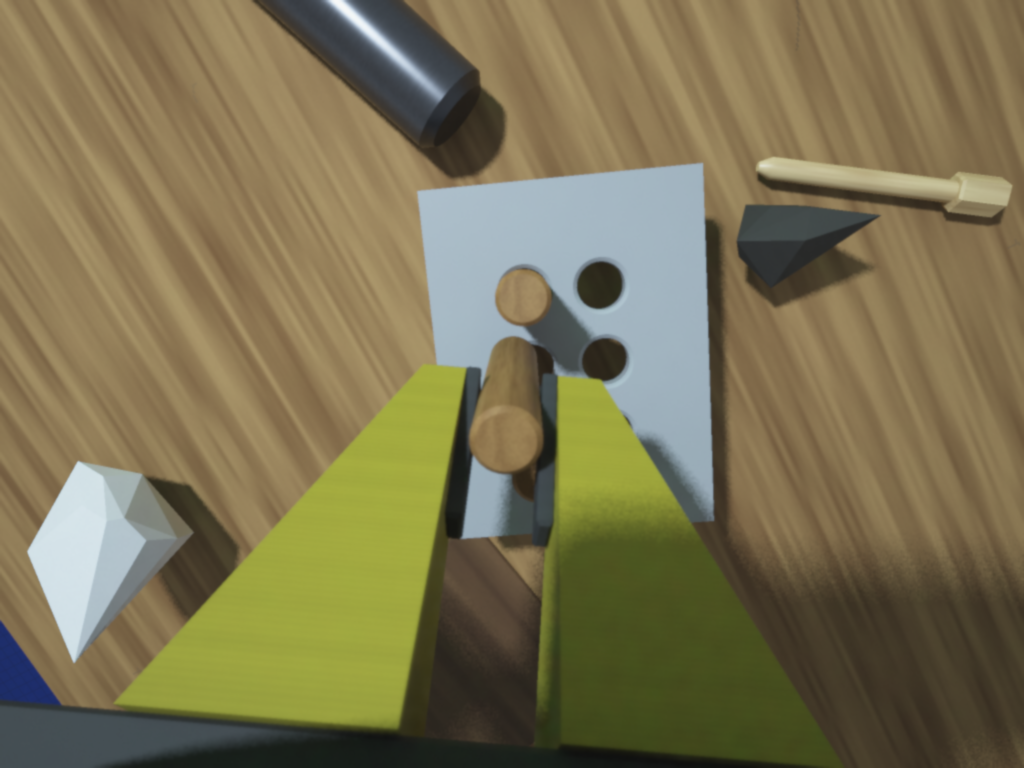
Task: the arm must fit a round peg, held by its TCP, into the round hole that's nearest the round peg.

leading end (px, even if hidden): [513, 358]
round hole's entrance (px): [531, 368]
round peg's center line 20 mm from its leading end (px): [510, 387]
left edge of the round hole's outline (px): [507, 368]
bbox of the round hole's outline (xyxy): [507, 344, 554, 391]
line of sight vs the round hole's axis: 9°
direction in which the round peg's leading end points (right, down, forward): [0.02, -0.26, 0.96]
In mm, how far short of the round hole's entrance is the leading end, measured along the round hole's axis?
Hard to tell from nearly end-on: about 0 to 6 mm. A look from the side would help.
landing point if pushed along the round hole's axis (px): [513, 355]
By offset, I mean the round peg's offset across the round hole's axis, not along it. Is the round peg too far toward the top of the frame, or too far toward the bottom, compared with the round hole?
Too far toward the top
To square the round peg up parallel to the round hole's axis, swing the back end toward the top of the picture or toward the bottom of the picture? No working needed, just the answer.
up
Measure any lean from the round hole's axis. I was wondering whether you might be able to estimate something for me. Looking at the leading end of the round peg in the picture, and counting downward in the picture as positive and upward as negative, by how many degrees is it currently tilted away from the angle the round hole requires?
-5°
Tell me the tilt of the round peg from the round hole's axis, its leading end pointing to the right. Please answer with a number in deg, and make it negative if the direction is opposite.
-1
